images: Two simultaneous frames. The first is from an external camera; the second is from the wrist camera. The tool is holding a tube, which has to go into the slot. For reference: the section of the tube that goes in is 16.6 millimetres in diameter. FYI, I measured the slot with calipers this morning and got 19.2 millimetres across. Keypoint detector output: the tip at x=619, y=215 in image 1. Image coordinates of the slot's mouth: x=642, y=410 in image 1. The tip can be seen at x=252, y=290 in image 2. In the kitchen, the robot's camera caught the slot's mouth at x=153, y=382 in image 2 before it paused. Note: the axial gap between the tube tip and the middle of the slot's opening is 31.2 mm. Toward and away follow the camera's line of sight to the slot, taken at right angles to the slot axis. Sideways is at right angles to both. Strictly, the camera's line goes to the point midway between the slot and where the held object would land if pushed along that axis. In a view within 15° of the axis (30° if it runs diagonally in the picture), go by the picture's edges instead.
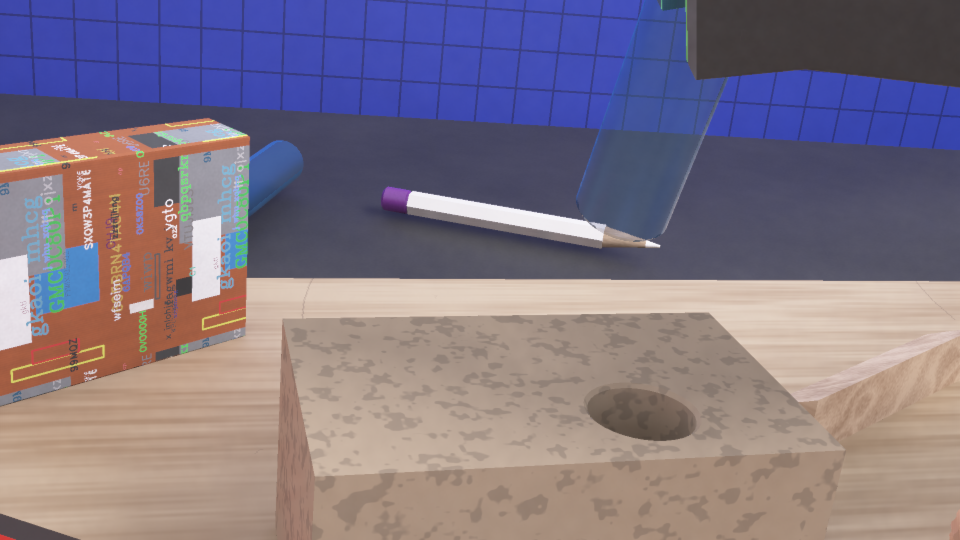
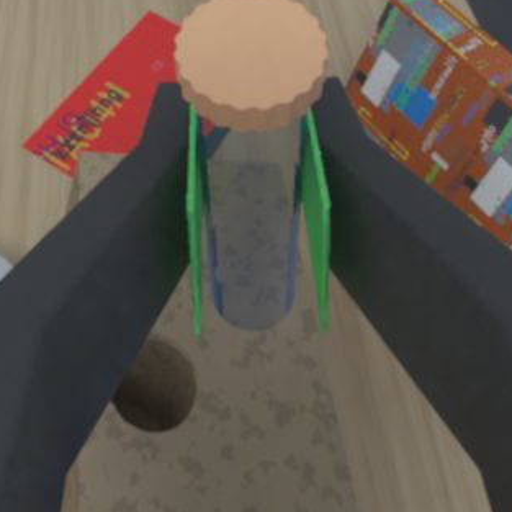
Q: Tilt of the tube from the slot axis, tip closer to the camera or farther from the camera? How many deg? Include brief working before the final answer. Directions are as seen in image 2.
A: Tip at x=252, y=290
50 mm back along its center line: x=251, y=150
If it were straight, that would be at x=336, y=128
The difference has a component of 48.9 px closer to the camera
At about 4.59 px/mm, that's 48.9 / 4.59 = 10.7 mm
Its tail end leans asin(10.7 / 50) = 12° that way, so its tip points farther from the camera
Answer: 12° farther
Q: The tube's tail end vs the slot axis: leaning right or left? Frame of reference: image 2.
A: Left
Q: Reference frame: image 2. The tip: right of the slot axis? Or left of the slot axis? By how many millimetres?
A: 9.9 mm right
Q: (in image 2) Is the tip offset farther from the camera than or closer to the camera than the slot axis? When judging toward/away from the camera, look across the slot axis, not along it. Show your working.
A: Image 2: tip at x=252, y=290, slot at x=153, y=382
Image 1: tip at x=619, y=215, slot at x=642, y=410
Let g be the gap along the axis, d the offset away from image 2's camera, and s the offset to the right in image 2
s ≈ 9.9 mm
In image 2 it looks 22.8 mm out along the axis: 0.45 g + 0.89 d - 0.05 s = 22.8
In image 1 it looks 32.6 mm out along the axis: 0.89 g + 0.04 d + 0.46 s = 32.6
Solving: g = 31.0 mm, d = 10.5 mm
Answer: Farther
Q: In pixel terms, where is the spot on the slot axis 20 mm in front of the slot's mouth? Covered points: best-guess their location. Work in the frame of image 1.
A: x=659, y=306
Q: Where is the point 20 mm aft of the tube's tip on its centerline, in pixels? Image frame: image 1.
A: x=656, y=118
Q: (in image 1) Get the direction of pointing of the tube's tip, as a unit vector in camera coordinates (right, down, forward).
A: [-0.23, 0.77, 0.59]
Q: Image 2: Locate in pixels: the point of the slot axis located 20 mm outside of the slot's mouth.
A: x=173, y=336
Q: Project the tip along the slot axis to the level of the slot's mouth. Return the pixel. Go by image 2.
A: x=214, y=364
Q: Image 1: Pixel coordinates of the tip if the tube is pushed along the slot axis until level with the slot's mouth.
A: x=596, y=374
